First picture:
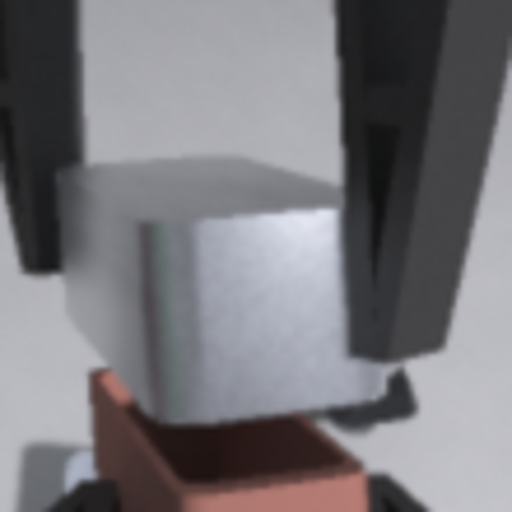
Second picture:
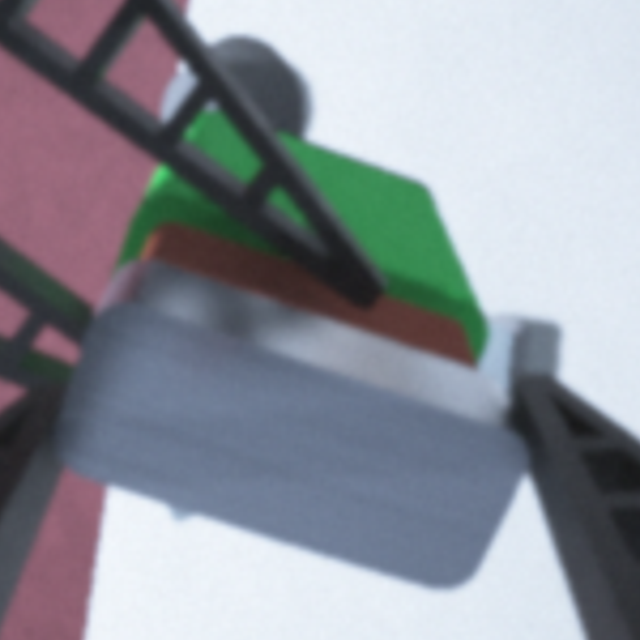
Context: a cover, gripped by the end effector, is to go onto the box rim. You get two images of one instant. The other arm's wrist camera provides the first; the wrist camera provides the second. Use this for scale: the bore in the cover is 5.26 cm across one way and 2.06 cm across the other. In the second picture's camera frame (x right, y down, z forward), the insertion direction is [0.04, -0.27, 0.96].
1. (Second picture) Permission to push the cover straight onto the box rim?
Yes. It's lined up and straight, so slide it straight on.
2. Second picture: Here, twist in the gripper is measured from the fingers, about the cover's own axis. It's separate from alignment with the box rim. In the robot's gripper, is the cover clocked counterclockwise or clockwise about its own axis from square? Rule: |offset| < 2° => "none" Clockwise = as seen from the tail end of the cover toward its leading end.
clockwise
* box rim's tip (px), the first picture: (208, 413)
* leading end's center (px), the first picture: (205, 347)
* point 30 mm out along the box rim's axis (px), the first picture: (195, 148)
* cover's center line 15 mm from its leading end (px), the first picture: (198, 215)
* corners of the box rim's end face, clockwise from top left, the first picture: (83, 369), (228, 353), (375, 472), (180, 499)
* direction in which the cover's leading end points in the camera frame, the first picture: [0.05, 0.96, 0.26]
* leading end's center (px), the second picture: (293, 396)
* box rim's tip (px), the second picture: (293, 375)
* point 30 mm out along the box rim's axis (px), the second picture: (290, 468)
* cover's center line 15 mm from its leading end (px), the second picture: (292, 442)
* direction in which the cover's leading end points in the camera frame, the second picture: [0.04, -0.27, 0.96]
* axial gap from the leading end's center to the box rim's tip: 7.7 mm
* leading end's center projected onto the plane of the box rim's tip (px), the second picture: (293, 375)
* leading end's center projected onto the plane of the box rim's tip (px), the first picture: (208, 413)
